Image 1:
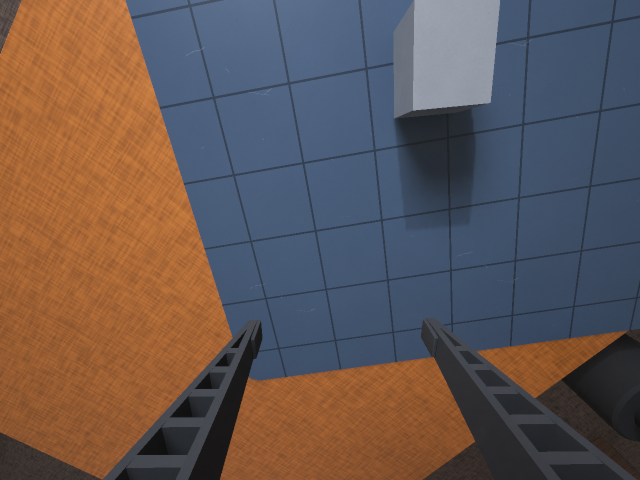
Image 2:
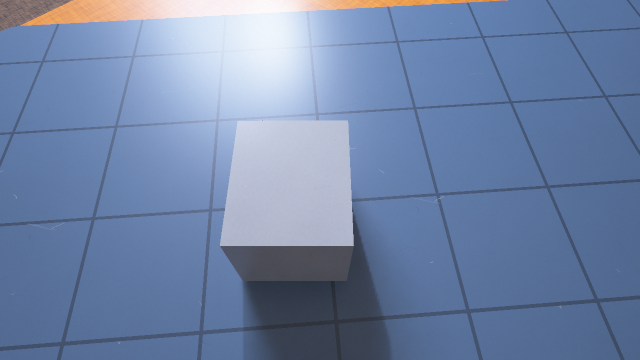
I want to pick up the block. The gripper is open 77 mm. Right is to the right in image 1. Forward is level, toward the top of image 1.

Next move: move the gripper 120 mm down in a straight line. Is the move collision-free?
No.
